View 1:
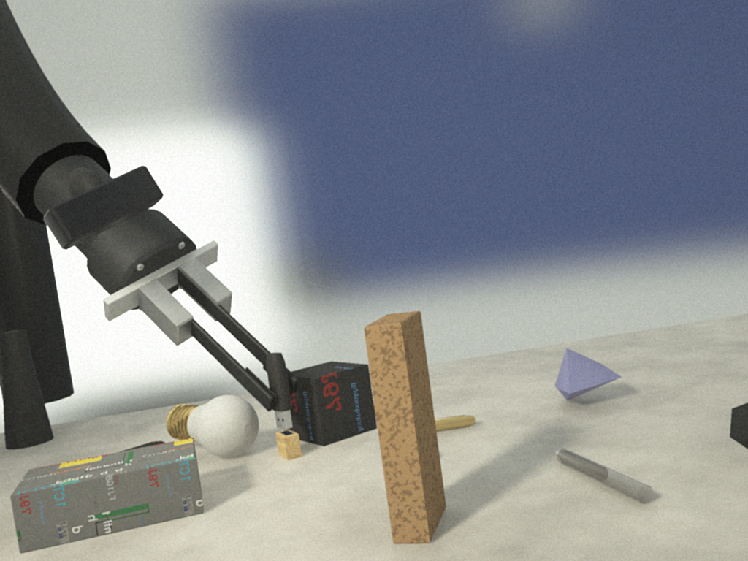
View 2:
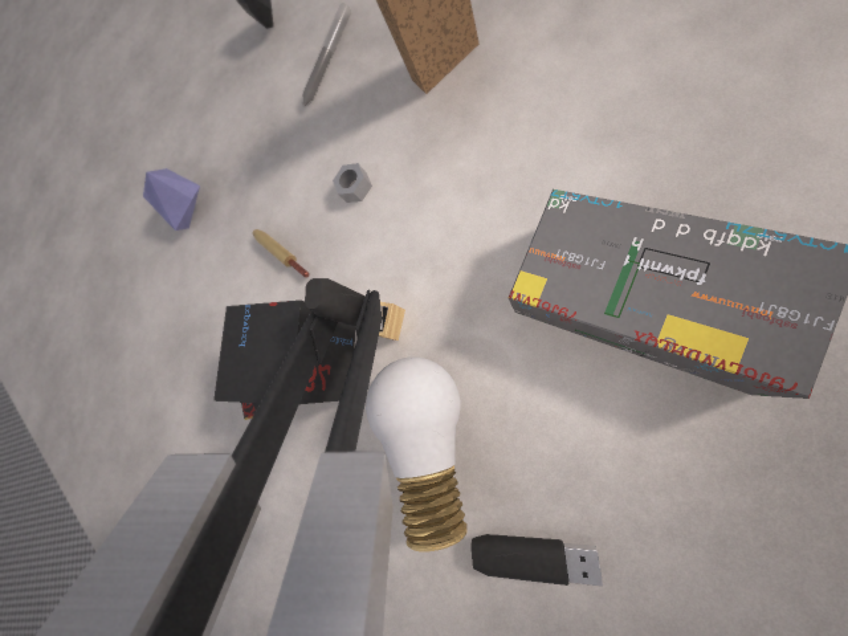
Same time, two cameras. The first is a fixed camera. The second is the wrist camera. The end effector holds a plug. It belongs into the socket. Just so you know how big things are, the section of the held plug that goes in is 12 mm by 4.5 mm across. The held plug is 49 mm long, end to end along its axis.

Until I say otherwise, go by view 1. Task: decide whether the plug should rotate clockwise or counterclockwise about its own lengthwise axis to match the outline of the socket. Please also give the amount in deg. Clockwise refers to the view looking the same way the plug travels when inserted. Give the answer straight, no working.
clockwise, 15 degrees

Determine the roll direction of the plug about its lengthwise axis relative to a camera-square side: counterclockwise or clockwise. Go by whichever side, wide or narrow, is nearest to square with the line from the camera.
counterclockwise

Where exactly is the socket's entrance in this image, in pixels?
(286, 433)

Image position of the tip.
(284, 427)

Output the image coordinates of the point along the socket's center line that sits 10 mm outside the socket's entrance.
(284, 418)

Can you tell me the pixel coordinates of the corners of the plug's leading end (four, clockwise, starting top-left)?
(276, 427), (282, 425), (292, 427), (287, 429)

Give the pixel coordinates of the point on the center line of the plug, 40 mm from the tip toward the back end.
(276, 367)

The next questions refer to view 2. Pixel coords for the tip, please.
(378, 318)

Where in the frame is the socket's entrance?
(380, 318)

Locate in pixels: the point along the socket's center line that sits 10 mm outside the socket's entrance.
(371, 314)

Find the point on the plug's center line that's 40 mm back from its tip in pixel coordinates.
(328, 299)

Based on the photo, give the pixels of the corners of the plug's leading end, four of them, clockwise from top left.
(374, 306), (382, 305), (382, 329), (374, 330)

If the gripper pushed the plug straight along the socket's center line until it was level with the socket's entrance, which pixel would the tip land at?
(382, 319)

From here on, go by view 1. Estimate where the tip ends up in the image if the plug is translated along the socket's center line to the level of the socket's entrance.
(285, 433)
